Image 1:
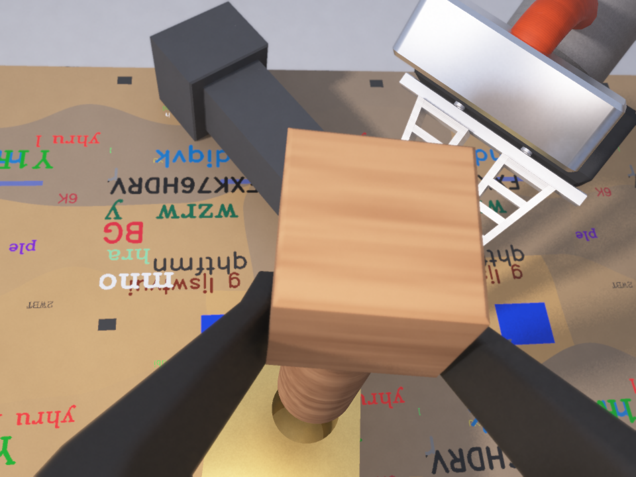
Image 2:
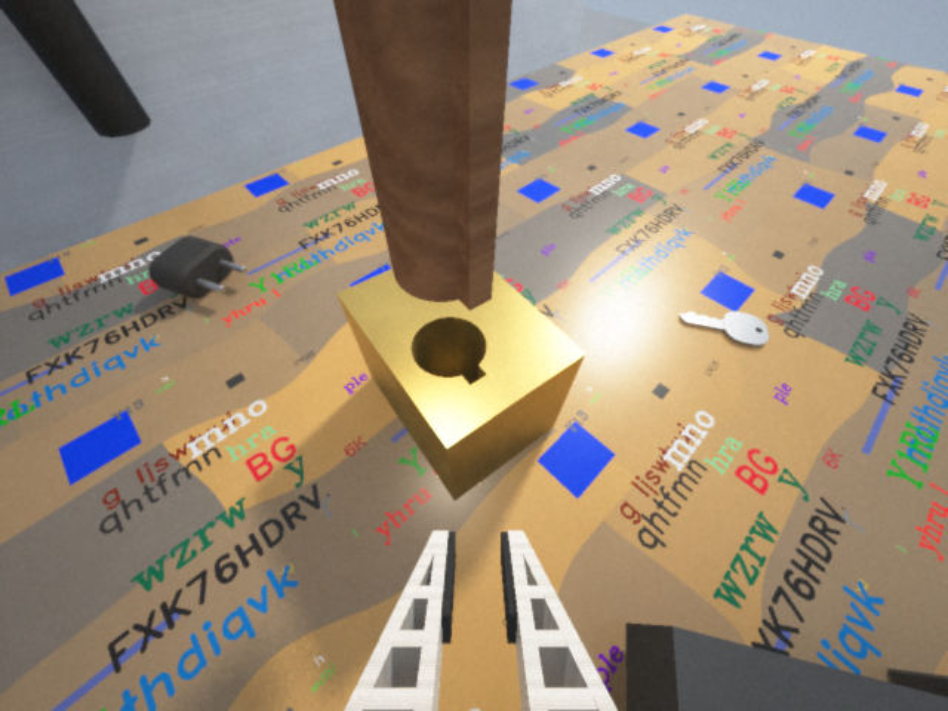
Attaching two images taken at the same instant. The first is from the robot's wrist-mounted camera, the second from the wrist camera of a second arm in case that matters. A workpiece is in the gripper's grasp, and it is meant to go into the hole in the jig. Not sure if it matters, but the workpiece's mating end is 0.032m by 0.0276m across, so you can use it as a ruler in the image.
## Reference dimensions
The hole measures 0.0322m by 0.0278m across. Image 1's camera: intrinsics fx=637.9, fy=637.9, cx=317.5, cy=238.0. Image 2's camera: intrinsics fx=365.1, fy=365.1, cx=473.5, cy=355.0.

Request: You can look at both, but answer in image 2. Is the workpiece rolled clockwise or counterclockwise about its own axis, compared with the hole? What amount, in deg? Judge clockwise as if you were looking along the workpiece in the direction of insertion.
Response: 0 degrees

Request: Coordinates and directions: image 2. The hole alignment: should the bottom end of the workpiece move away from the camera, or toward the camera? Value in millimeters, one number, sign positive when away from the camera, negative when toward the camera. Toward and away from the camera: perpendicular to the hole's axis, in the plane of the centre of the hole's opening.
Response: 0.1

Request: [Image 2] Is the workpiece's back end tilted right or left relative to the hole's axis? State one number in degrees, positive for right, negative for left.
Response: 0

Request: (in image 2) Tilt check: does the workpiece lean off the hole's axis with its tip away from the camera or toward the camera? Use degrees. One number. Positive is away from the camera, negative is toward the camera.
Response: 0
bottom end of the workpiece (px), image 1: [316, 384]
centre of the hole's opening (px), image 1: [305, 408]
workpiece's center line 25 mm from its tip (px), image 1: [324, 364]
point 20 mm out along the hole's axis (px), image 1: [310, 396]
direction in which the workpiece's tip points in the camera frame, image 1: [-0.11, 0.46, 0.88]
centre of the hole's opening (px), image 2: [449, 345]
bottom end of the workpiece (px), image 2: [442, 266]
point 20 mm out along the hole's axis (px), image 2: [446, 308]
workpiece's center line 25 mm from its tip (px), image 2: [435, 181]
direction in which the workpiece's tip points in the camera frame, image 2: [-0.01, 0.58, 0.81]
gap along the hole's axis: 37.6 mm
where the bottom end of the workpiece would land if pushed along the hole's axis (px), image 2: [448, 345]
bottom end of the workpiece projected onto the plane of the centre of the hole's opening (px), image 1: [306, 408]
